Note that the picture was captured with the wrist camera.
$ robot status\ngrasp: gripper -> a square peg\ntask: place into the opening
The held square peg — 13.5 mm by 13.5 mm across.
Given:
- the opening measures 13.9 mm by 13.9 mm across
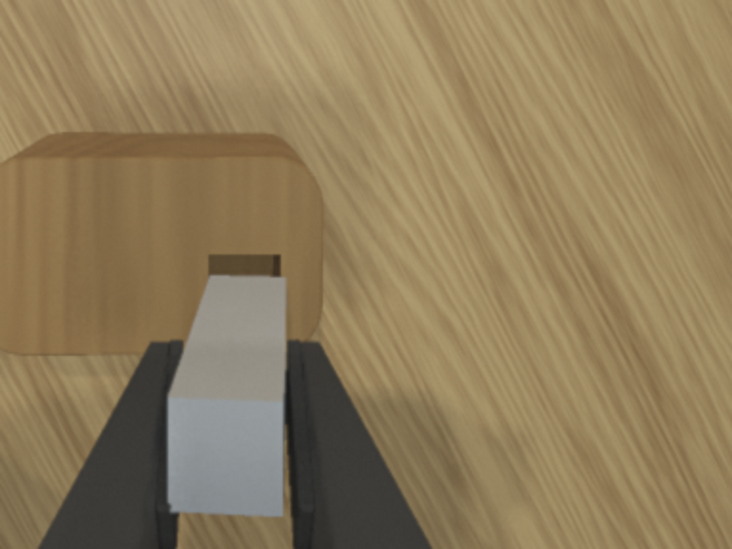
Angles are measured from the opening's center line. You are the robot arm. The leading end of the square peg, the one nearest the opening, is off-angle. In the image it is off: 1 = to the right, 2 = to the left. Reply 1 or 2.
1
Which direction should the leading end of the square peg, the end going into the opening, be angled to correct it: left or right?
left
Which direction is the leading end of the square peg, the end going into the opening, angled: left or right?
right
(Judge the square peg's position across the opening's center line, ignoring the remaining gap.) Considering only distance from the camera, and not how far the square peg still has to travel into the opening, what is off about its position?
It is too far from the camera
